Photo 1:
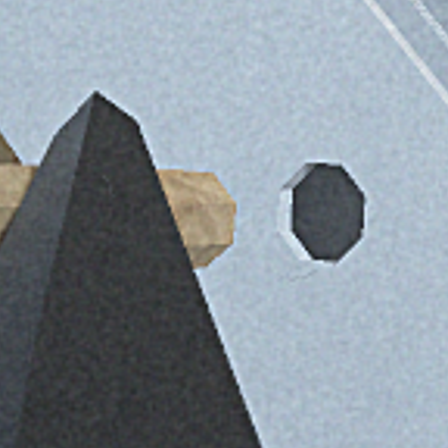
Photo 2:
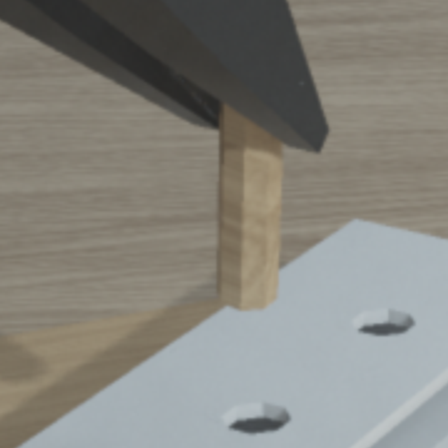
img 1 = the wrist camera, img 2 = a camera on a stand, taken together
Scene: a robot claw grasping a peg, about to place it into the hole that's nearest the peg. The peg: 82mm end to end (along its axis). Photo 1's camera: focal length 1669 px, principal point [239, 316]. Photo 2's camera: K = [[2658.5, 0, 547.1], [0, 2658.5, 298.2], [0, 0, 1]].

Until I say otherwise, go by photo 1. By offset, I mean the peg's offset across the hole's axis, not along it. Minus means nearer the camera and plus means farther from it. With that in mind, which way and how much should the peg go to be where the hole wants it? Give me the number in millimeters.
-3.2 mm

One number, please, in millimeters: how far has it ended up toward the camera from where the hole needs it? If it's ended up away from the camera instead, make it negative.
-3.2 mm

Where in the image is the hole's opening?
[320, 213]

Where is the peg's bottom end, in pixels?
[191, 218]

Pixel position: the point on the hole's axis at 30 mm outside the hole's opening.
[203, 215]

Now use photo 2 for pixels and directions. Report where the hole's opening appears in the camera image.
[256, 417]

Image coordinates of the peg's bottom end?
[247, 294]

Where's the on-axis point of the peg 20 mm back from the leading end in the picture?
[249, 214]

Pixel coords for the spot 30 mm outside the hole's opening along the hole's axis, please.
[253, 290]

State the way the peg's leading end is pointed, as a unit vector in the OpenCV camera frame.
[-0.08, 0.83, 0.56]

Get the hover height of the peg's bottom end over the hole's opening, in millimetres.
27.9

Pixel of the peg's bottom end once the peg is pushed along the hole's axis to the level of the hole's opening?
[250, 411]

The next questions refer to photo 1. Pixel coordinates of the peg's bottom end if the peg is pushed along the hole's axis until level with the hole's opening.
[301, 215]
